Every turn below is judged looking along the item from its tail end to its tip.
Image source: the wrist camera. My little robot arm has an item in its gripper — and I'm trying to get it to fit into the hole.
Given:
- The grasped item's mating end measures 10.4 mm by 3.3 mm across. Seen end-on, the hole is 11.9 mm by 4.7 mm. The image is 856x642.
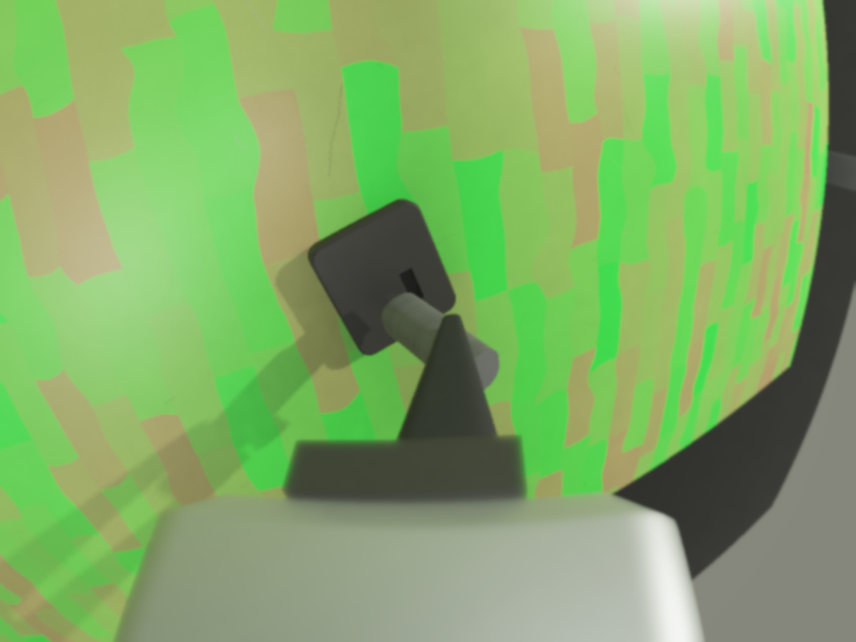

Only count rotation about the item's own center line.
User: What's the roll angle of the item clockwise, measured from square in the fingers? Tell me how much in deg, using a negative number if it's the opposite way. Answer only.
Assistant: -4.2

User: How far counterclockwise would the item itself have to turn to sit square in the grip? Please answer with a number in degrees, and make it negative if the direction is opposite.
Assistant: -4.2
